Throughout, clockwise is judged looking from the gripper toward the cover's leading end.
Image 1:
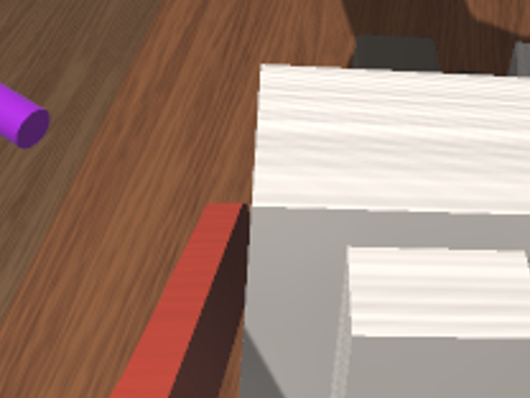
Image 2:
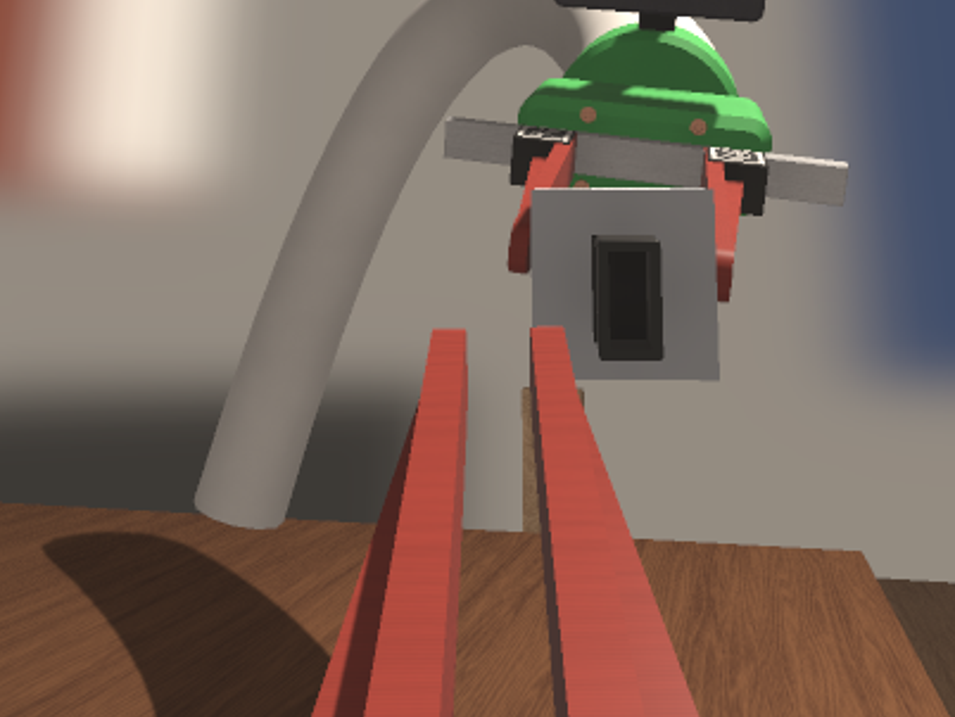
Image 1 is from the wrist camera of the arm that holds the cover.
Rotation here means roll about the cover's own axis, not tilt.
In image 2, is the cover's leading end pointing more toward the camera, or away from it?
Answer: toward

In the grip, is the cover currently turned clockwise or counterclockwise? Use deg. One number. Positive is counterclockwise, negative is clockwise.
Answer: -7
